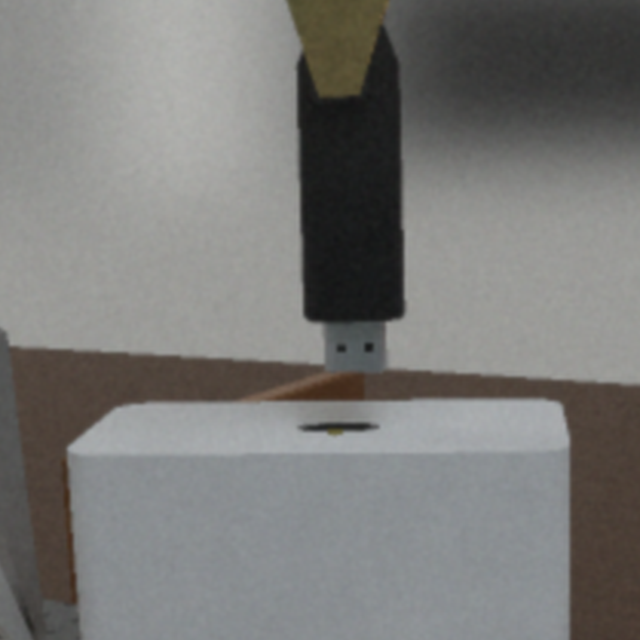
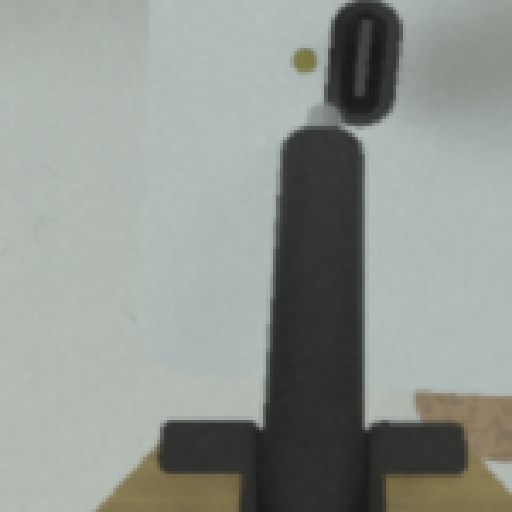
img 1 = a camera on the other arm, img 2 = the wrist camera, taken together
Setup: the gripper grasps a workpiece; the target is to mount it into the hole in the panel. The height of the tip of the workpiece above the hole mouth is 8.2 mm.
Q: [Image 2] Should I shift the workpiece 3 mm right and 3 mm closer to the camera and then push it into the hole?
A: No. Roll the workpiece 4.0 deg clockwise, as seen from its back end. Then make that move, and guide it straight in.
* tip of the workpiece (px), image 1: [355, 370]
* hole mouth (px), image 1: [338, 427]
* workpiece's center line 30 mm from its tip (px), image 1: [350, 145]
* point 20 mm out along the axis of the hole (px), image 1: [334, 281]
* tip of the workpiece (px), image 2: [323, 150]
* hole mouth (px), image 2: [363, 63]
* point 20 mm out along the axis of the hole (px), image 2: [366, 211]
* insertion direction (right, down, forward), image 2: [0.00, -0.49, 0.87]
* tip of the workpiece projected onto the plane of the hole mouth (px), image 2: [324, 93]
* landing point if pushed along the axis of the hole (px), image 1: [357, 431]
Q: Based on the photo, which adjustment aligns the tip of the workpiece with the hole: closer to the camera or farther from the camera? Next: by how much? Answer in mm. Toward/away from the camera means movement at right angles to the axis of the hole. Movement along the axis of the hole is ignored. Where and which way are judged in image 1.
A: farther, 3 mm
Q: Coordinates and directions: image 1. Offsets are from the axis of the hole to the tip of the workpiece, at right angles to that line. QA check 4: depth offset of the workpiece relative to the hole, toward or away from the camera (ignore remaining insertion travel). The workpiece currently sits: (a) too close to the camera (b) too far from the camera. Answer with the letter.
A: a
